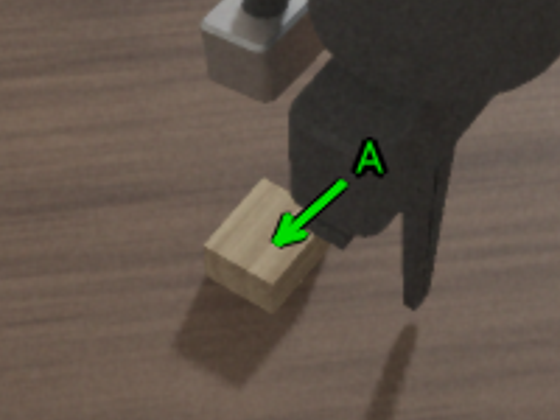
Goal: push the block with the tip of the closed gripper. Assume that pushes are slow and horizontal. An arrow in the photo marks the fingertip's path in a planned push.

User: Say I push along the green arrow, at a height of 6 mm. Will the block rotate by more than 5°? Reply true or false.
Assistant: false
